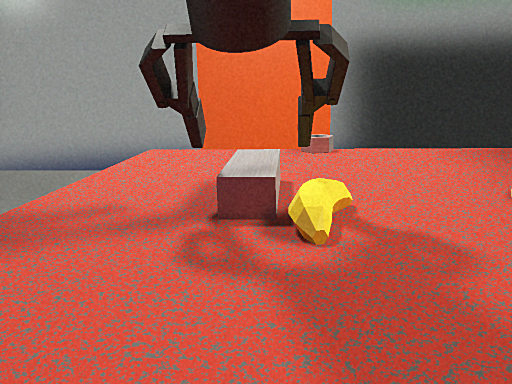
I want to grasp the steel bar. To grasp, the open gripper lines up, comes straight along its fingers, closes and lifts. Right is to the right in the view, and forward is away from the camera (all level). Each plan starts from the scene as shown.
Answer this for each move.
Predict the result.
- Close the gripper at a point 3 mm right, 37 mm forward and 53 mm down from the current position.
A finger hits the table on the way in.
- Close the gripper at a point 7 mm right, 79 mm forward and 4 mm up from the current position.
The fingers miss it, and close on air.
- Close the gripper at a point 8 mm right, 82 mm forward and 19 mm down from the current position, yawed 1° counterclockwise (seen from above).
It slips out of the fingers as they lift.
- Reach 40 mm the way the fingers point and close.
It's held firmly, and lifts cleanly.
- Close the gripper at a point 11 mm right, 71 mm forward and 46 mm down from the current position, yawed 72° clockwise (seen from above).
A finger hits the steel bar on the way in.
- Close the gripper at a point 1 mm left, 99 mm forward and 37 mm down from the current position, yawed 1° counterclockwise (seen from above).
It swings in the fingers, since they grip too far from its center of mass.
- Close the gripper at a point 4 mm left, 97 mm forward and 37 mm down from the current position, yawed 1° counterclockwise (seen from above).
It swings in the fingers, since they grip too far from its center of mass.
